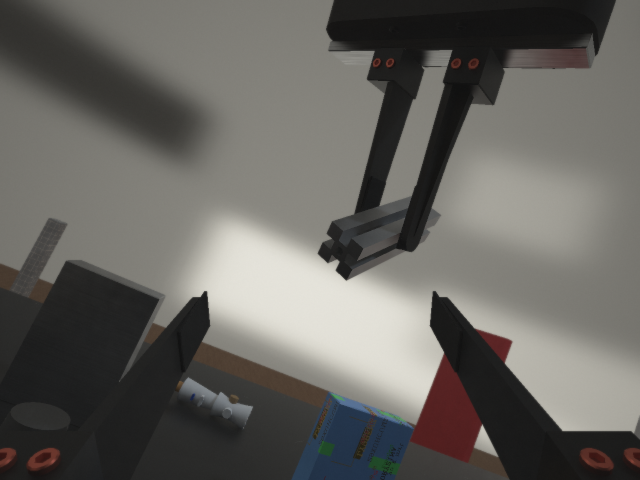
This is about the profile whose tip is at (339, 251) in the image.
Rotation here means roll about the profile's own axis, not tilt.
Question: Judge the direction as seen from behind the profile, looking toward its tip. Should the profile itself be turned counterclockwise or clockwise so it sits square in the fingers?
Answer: Clockwise
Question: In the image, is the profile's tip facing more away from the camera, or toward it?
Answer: Toward
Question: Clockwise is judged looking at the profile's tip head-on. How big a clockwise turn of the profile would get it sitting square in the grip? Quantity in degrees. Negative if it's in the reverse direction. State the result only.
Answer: -22.4
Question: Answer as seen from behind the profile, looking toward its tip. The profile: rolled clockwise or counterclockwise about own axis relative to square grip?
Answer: Counterclockwise
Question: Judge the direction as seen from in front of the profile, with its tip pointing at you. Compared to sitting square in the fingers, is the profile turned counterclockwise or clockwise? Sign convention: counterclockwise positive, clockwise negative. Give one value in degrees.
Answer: -22.4
